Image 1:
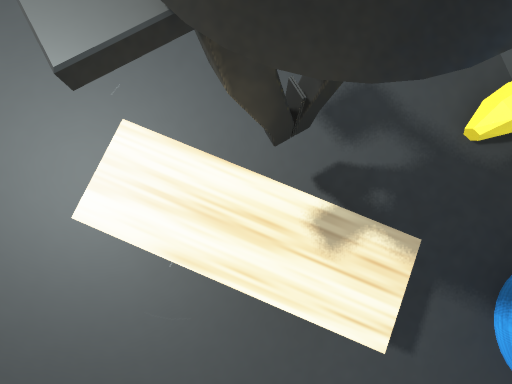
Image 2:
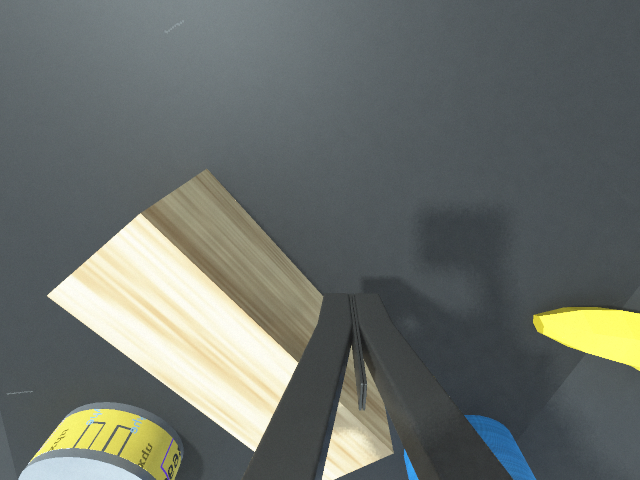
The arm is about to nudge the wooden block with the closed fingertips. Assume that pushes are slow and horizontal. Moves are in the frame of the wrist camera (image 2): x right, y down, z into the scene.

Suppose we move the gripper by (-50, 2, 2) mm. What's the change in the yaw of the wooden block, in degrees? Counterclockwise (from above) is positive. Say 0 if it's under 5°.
20

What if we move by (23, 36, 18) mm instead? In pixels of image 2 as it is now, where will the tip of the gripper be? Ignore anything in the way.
(402, 381)

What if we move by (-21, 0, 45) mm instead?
(300, 286)

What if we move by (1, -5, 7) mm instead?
(351, 286)

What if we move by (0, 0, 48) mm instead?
(341, 285)

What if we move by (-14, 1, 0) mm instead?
(311, 307)

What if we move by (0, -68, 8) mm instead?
(349, 122)
